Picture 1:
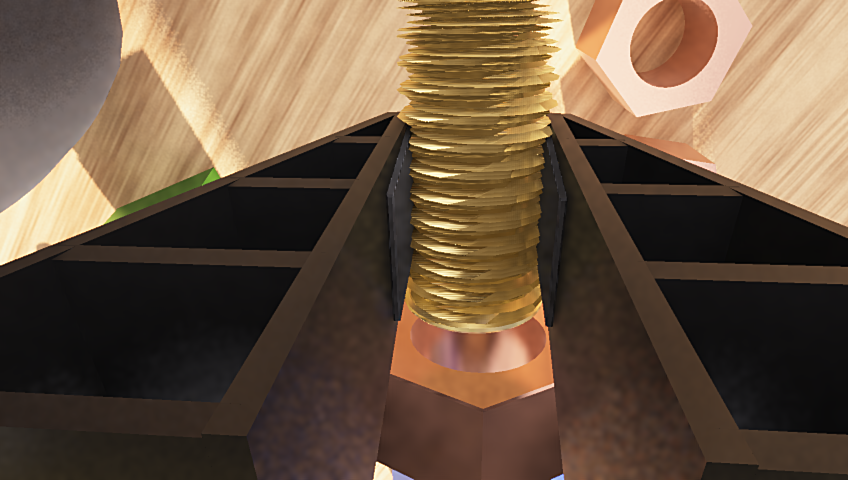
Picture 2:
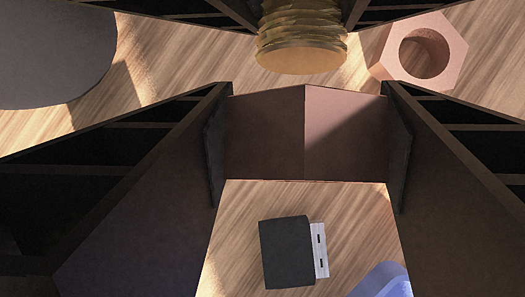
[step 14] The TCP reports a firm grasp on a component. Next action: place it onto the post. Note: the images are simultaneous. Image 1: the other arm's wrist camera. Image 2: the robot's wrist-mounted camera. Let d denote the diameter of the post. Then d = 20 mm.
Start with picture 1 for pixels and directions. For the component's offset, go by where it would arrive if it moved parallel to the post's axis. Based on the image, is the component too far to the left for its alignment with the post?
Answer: No
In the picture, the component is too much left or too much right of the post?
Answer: Too much right
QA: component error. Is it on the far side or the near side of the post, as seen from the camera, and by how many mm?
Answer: Far side, 4.8 mm
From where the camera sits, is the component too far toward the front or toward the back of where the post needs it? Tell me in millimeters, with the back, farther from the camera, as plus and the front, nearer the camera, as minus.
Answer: +4.8 mm
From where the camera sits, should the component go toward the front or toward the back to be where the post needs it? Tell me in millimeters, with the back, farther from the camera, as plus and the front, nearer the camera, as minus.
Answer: -4.8 mm
